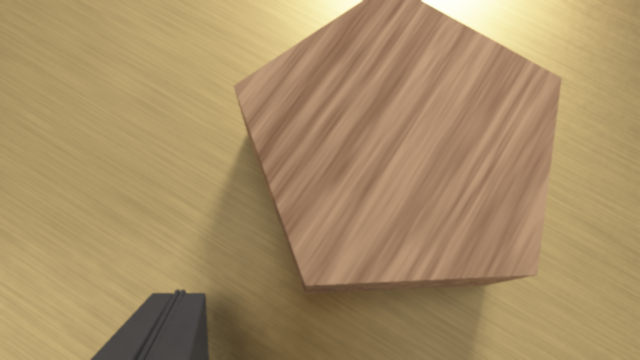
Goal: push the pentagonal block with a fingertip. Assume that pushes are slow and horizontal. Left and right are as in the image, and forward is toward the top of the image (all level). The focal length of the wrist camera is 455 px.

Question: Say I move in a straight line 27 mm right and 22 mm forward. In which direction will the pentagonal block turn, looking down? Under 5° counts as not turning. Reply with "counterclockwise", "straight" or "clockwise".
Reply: straight
